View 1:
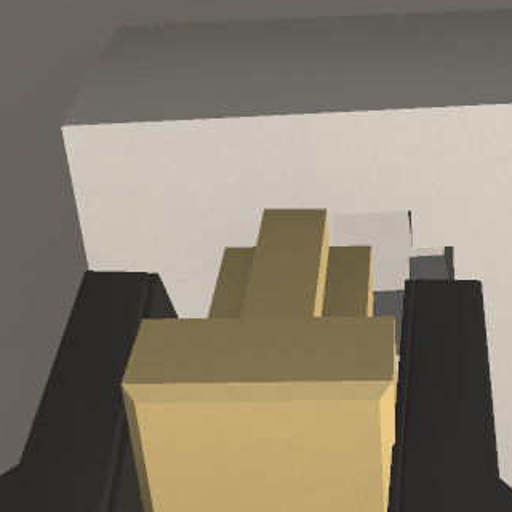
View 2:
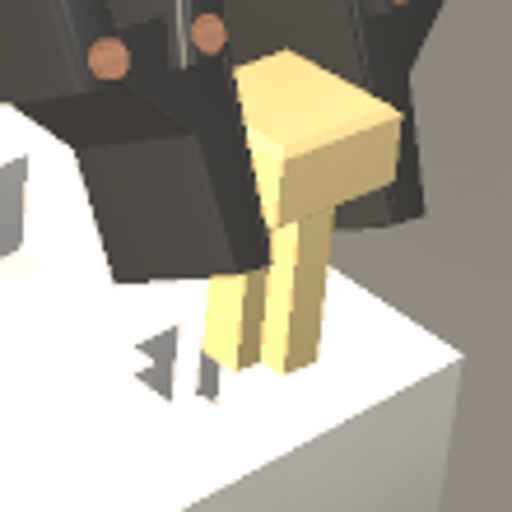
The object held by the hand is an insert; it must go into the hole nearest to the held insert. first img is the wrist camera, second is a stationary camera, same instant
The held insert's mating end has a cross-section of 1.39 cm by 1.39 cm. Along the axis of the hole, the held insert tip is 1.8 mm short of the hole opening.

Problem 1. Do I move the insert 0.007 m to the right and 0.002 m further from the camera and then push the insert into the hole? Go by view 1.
No. Swing the insert's tail end 3° to the right and 5° nearer to the camera, pivoting on its tip. Then make that move, and guide it straight in.
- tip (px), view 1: (300, 273)
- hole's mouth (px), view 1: (375, 287)
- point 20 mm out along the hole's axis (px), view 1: (382, 385)
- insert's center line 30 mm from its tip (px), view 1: (272, 462)
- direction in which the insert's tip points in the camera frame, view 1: [-0.05, -0.58, 0.82]
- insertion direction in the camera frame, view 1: [-0.11, -0.50, 0.86]
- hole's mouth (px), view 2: (201, 366)
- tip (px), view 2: (260, 344)
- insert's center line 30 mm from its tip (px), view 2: (282, 128)
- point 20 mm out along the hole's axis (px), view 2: (216, 233)
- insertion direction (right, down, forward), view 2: [-0.06, 0.80, 0.60]
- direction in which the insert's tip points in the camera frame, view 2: [-0.05, 0.85, 0.52]
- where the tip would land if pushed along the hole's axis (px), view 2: (259, 356)
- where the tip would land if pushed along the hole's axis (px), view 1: (300, 265)
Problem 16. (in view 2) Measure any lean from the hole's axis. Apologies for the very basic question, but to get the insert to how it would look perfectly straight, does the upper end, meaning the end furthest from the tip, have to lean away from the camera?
No
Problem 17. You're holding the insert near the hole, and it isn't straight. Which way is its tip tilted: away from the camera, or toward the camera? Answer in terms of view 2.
toward
